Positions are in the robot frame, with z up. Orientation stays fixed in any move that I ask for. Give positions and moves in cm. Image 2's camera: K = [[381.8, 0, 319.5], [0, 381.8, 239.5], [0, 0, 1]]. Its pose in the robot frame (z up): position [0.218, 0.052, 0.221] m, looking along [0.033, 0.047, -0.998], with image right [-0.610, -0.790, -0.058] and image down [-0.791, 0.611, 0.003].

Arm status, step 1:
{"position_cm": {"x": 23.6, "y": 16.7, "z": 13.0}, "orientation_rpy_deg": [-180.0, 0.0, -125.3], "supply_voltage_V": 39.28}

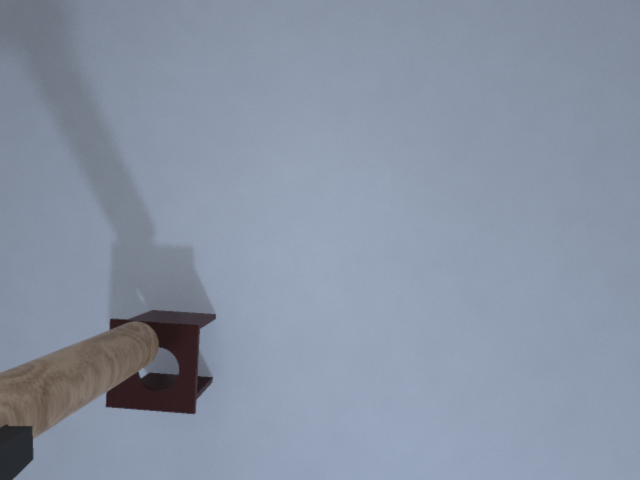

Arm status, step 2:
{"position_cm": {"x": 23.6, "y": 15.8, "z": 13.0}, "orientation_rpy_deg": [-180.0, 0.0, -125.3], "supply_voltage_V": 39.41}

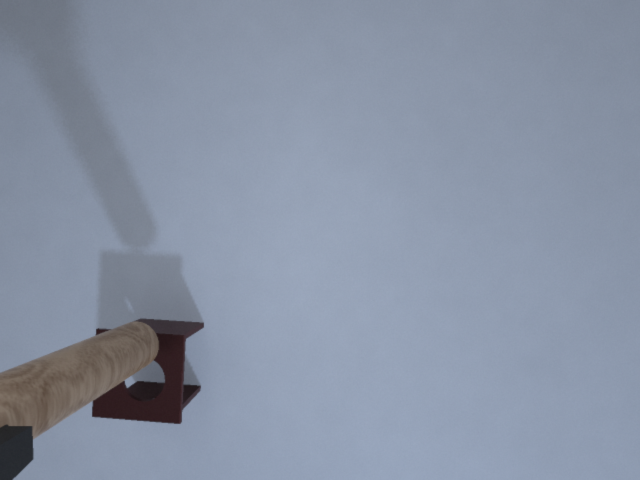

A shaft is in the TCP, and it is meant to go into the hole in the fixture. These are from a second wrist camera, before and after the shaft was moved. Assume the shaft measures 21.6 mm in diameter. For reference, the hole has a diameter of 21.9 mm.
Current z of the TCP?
13.0 cm

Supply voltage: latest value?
39.41 V

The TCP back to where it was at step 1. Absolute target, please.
{"x": 23.6, "y": 16.7, "z": 13.0}
